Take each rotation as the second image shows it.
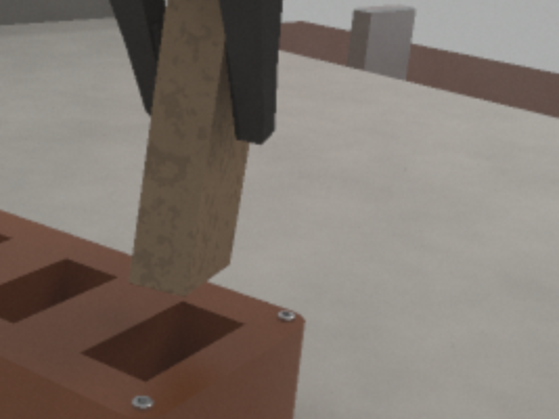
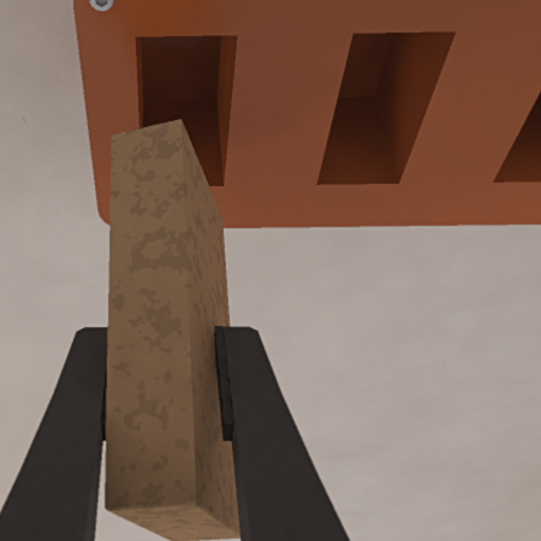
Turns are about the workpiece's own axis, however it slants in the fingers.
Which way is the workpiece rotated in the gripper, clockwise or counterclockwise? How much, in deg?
Counterclockwise, 16.7 degrees
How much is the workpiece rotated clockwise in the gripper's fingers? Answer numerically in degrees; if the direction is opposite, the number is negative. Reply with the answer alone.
-16.7
